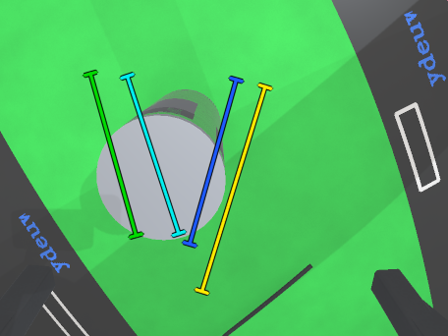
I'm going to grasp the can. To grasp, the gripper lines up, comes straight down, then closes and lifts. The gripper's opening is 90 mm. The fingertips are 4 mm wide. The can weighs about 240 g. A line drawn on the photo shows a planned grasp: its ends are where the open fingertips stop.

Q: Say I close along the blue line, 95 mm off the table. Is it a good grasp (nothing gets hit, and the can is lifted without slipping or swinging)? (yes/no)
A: no
